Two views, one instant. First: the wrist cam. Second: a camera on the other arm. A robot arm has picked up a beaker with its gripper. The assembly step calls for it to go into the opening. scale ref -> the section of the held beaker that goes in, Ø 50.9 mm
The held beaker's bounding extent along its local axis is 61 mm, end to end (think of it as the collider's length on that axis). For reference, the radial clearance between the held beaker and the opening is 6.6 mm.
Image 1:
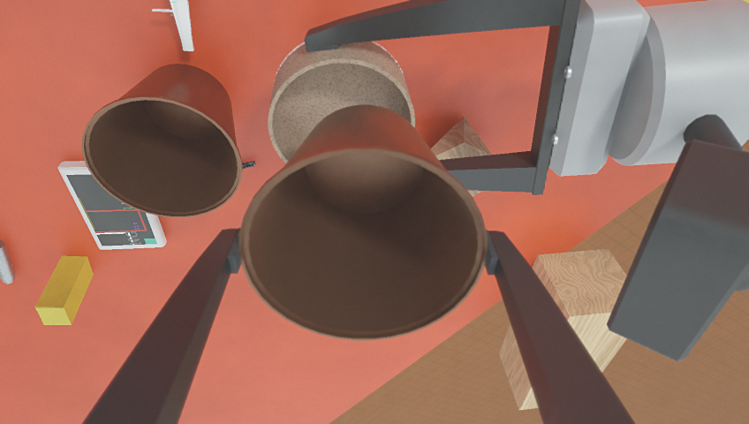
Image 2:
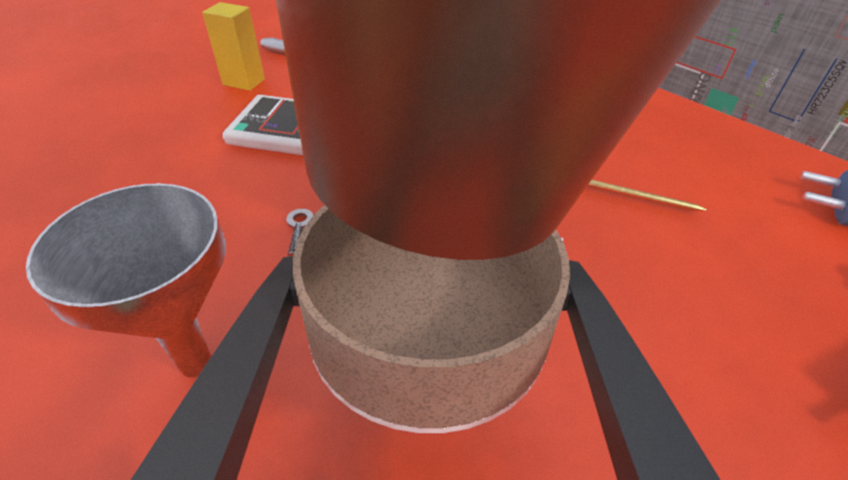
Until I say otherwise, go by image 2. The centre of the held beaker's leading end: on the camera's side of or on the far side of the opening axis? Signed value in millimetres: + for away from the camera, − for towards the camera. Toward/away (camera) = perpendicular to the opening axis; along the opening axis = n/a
-8.2

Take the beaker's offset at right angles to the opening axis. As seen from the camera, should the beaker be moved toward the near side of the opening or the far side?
far

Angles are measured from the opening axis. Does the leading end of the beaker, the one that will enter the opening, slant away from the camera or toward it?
toward

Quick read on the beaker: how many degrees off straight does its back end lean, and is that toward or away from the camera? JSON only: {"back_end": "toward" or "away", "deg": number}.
{"back_end": "away", "deg": 3.3}

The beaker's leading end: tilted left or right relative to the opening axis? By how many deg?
Left, 9.0 degrees

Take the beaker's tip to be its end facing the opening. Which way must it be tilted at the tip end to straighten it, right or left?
right
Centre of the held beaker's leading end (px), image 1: (364, 163)
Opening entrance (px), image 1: (342, 129)
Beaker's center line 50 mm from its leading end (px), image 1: (364, 237)
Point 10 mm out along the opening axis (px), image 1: (343, 141)
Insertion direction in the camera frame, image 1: [-0.09, -0.68, 0.73]
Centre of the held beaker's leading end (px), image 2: (437, 172)
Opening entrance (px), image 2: (431, 250)
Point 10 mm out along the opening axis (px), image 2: (432, 219)
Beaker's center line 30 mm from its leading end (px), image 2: (473, 14)
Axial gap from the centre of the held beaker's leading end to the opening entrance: 29.1 mm
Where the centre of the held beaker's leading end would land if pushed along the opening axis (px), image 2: (433, 274)
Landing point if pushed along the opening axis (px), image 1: (360, 125)

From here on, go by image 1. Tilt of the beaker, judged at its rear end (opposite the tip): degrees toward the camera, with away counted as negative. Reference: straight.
8.8°

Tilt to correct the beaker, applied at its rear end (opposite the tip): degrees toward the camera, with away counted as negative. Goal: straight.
-8.8°
